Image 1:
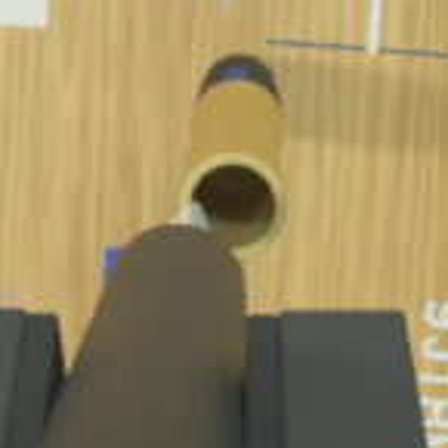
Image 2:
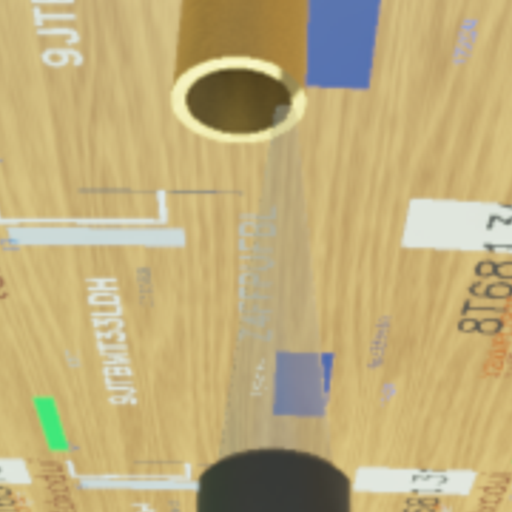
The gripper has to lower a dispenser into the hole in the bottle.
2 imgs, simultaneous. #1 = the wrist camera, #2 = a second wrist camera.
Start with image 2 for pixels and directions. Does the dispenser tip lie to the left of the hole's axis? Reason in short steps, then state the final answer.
Leading end at [285, 110], hole at [238, 101]
Gap along the axis ≈ 1.6 mm
Pushed straight in, it lands at [286, 99]
Its miss has a component of 47.7 px to the right
Scale that way ≈ 9.53 px/mm
Offset = 47.7 / 9.53 = 5.0 mm
Answer: no
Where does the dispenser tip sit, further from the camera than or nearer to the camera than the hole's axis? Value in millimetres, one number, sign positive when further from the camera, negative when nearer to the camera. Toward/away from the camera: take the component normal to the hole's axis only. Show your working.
Leading end at [285, 110], hole at [238, 101]
Gap along the axis ≈ 1.6 mm
Pushed straight in, it lands at [286, 99]
Its miss has a component of 4.3 px nearer to the camera
Scale that way ≈ 6.01 px/mm
Offset = 4.3 / 6.01 = 0.7 mm
Answer: -0.7
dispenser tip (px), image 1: [193, 210]
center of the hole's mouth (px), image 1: [232, 206]
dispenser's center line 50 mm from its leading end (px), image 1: [173, 309]
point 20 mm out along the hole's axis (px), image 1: [230, 238]
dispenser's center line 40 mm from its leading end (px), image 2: [275, 457]
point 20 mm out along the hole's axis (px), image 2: [229, 258]
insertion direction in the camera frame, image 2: [0.00, -0.95, 0.33]
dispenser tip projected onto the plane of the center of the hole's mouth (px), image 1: [194, 208]
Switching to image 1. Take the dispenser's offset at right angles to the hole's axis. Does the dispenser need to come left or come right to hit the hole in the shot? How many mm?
Right, 5.0 mm
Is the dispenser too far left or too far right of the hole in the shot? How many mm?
Left, 5.0 mm
